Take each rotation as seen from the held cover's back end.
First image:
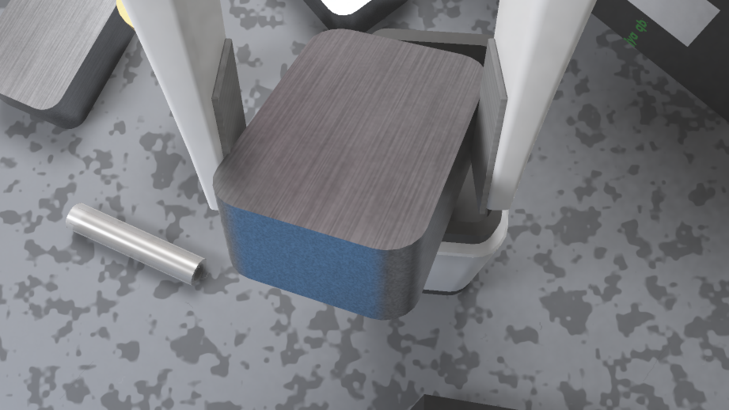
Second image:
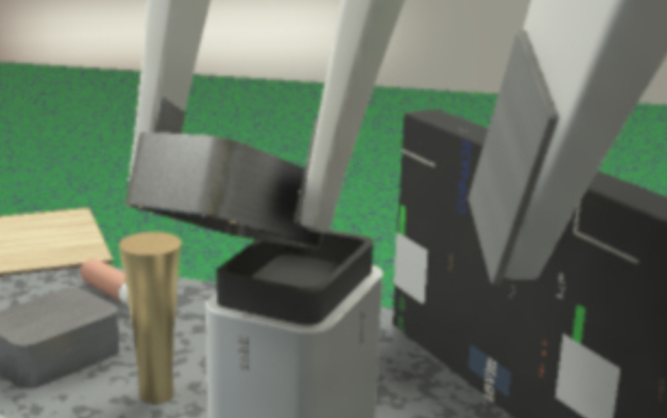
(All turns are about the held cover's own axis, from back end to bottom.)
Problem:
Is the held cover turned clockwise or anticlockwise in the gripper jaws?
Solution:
Clockwise

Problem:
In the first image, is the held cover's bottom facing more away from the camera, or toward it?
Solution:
Away

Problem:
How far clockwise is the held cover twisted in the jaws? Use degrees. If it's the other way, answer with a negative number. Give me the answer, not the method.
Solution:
21
